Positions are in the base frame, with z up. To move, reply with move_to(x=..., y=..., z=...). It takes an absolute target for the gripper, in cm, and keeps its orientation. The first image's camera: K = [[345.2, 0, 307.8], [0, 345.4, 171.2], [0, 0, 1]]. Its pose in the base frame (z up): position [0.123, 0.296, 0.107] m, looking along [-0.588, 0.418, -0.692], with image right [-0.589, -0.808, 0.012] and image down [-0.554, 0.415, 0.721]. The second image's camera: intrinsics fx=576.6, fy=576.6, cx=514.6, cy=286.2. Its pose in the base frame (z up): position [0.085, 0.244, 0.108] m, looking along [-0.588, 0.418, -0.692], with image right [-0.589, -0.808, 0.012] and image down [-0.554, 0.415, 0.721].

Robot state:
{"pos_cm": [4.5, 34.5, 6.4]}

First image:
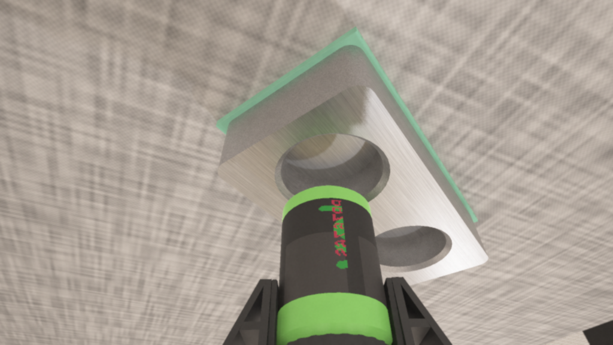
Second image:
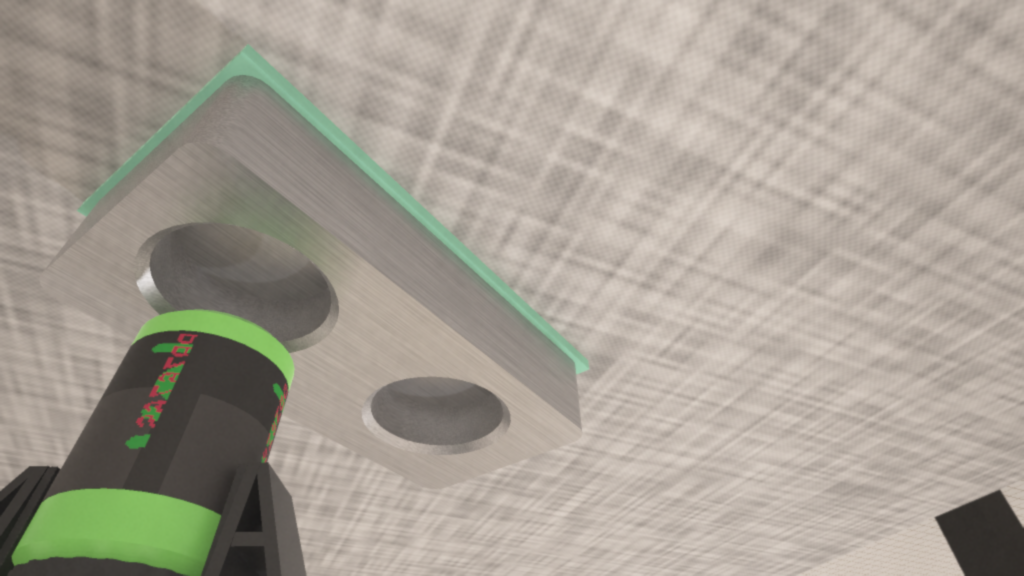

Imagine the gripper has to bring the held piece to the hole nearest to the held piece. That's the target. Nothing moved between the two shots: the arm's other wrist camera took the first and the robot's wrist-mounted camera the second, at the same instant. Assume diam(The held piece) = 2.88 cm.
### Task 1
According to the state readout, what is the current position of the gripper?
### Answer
[4.5, 34.5, 6.4]
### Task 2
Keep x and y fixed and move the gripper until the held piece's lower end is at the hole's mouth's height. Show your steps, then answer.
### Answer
Now at [4.5, 34.5, 6.4]
Move by [0.0, 0.0, -1.0]
x: 4.5 + 0.0 = 4.5
y: 34.5 + 0.0 = 34.5
z: 6.4 - 1.0 = 5.4
Answer: move_to(x=4.5, y=34.5, z=5.4)
